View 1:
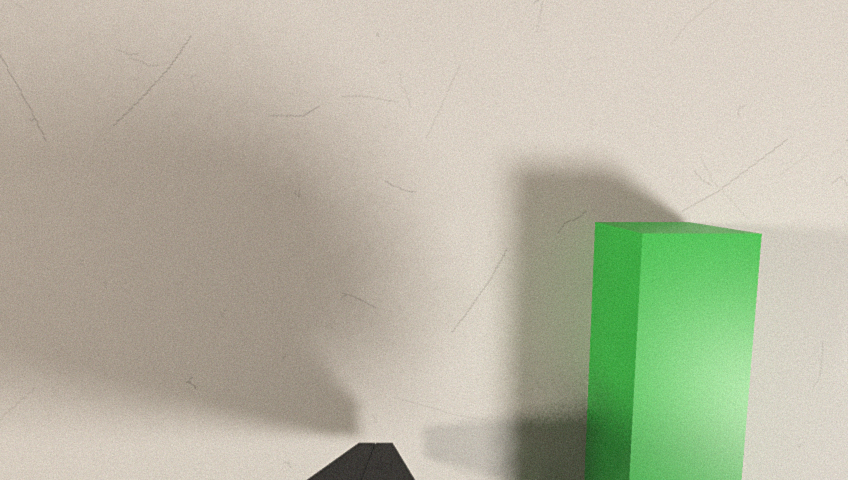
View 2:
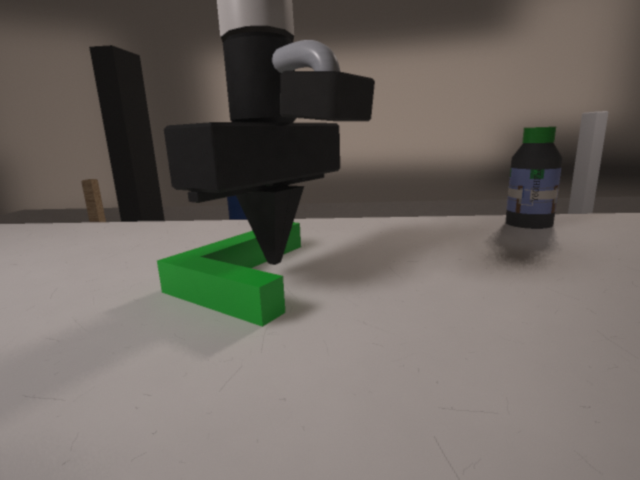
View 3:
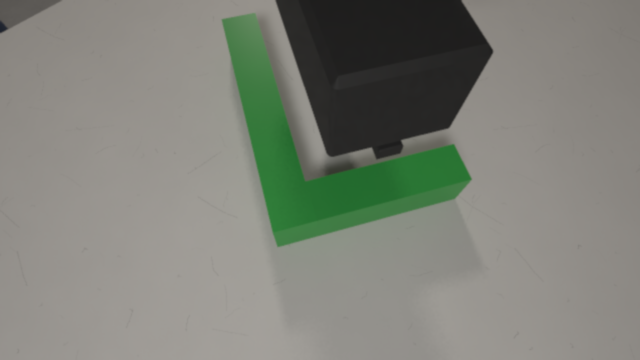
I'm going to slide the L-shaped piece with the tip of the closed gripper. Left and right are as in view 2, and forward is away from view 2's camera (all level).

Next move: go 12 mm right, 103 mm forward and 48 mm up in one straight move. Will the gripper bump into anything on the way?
No
